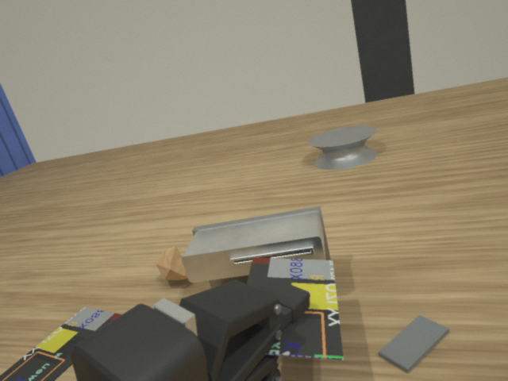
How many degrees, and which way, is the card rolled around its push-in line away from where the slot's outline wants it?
12° clockwise.
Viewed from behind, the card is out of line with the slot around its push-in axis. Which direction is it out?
Clockwise
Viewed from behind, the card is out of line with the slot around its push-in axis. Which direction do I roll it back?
Counterclockwise
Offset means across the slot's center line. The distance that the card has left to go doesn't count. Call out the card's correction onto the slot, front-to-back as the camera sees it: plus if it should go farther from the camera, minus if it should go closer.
+2.7 mm
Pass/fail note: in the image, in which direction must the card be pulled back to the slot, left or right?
Left
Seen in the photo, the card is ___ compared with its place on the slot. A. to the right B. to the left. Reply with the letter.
A
